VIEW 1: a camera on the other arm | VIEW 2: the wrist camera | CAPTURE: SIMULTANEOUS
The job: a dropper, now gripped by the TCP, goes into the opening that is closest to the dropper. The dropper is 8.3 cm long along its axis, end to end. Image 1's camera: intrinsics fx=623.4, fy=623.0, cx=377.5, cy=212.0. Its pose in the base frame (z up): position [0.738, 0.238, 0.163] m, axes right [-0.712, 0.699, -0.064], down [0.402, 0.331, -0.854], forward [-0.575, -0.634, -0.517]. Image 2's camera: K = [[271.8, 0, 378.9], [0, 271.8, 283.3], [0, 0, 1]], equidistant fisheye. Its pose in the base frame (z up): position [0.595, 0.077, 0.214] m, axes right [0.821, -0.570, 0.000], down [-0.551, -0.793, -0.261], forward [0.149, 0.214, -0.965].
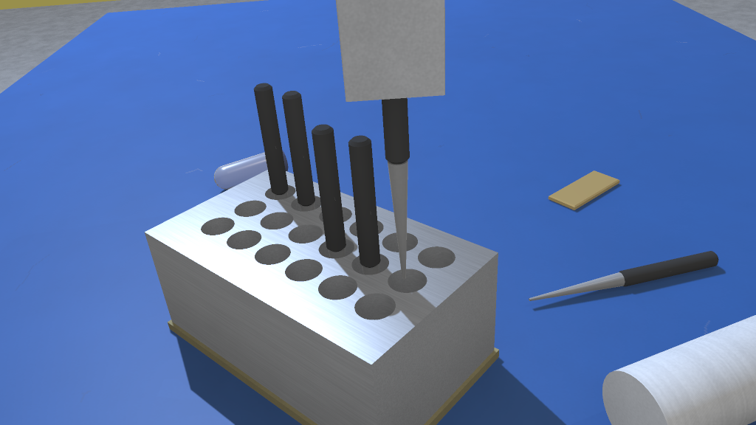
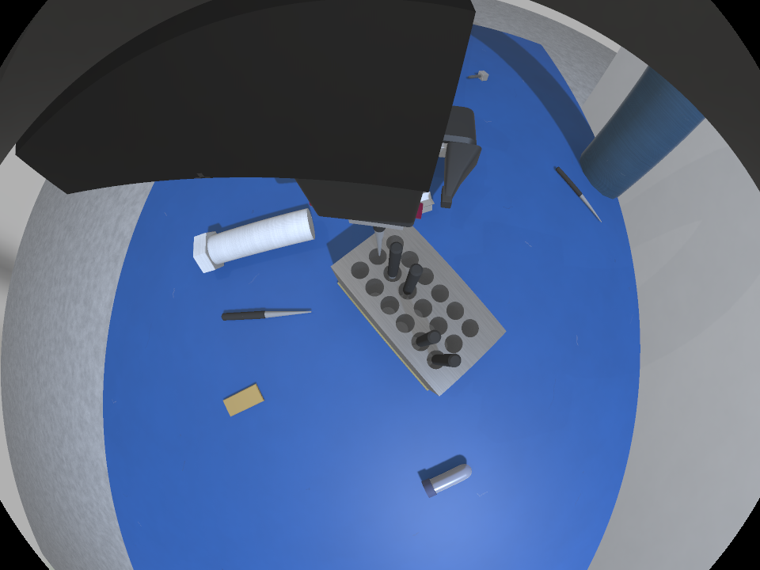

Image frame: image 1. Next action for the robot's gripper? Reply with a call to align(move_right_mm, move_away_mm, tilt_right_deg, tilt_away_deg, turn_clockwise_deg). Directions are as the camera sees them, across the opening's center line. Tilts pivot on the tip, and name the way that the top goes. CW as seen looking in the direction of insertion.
align(1.0, 0.6, 0, 0, 0)
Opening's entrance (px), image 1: [407, 280]
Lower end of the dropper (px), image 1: [404, 278]
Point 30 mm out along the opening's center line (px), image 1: [403, 195]
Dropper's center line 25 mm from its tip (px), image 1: [400, 207]
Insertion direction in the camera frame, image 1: [0.06, 0.85, 0.52]
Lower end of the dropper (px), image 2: [379, 255]
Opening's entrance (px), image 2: [377, 256]
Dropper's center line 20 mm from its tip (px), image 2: [379, 242]
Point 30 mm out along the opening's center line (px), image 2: [377, 237]
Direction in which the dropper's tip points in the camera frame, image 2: [0.00, 0.26, 0.97]
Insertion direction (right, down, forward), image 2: [0.00, 0.26, 0.97]
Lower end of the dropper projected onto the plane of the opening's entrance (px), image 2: [379, 255]
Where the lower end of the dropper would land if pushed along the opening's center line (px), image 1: [404, 281]
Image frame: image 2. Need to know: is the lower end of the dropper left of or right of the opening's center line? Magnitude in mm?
1 mm right
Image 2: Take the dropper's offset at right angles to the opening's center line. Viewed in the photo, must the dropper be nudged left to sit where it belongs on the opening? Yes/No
Yes
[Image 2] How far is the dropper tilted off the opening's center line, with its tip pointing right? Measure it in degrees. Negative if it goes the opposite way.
0
